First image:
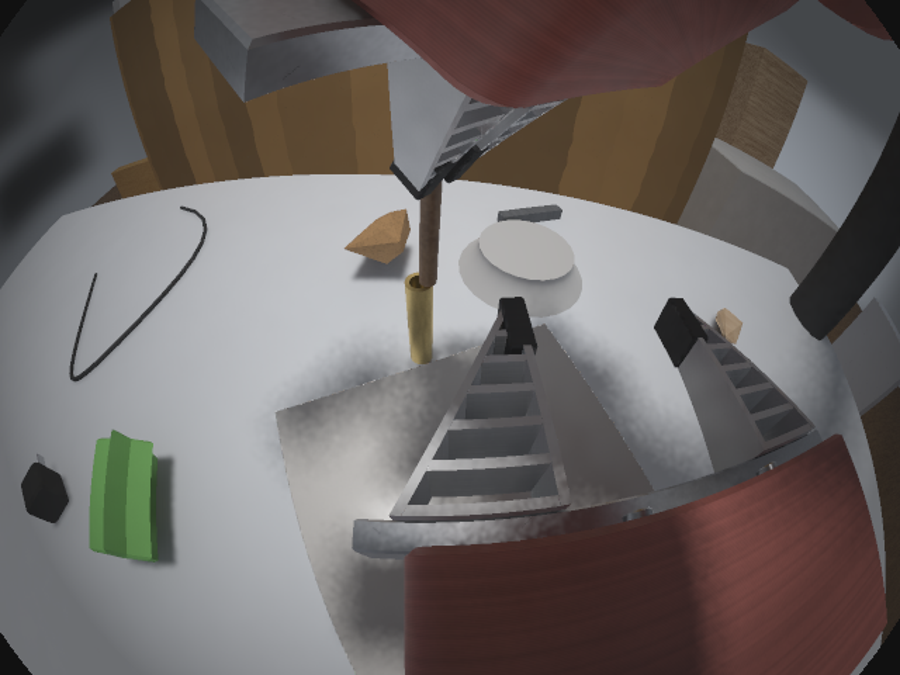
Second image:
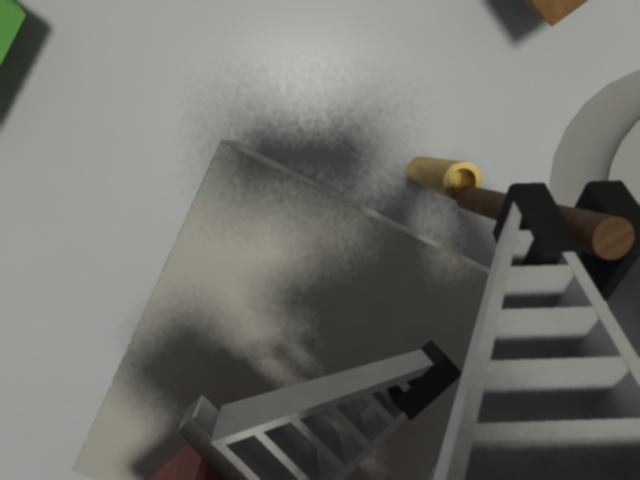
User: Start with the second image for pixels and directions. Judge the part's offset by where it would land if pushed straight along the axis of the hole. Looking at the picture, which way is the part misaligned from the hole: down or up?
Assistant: Down
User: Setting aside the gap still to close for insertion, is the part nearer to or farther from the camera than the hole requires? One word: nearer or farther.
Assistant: farther
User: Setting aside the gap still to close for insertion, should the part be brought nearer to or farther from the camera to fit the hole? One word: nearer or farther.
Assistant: nearer
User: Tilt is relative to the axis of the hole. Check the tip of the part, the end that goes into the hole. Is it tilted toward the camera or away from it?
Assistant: Toward the camera
